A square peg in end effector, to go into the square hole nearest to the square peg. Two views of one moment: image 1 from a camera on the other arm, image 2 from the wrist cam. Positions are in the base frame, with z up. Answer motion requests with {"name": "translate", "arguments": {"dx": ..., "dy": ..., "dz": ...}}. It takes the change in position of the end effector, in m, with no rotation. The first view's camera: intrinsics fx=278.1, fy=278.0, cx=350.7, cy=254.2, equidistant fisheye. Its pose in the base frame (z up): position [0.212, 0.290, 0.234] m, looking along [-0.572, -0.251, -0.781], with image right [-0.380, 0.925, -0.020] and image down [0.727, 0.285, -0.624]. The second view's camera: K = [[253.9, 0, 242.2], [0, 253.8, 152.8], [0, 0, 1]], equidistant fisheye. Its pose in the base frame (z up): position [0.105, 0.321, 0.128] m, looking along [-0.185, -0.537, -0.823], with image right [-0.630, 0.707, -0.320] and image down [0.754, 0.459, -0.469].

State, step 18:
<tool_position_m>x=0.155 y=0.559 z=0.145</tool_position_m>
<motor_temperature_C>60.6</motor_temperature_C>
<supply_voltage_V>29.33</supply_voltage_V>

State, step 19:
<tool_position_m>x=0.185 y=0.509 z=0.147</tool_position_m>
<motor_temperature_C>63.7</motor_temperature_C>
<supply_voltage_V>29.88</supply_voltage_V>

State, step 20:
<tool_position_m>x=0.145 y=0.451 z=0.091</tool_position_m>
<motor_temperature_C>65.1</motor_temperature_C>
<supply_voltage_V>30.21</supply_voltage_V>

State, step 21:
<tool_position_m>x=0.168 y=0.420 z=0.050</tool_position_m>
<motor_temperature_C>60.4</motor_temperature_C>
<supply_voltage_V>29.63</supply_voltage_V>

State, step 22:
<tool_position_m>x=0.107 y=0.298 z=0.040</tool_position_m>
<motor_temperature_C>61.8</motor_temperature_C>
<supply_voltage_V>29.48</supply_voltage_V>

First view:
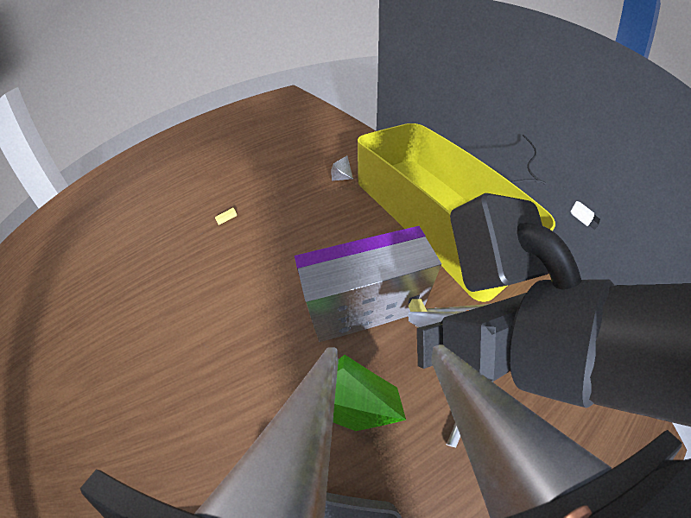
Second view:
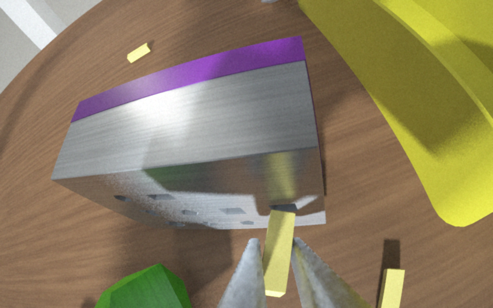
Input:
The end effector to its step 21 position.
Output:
{"name": "translate", "arguments": {"dx": 0.061, "dy": 0.122, "dz": 0.010}}
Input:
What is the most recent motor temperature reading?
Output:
61.8 C
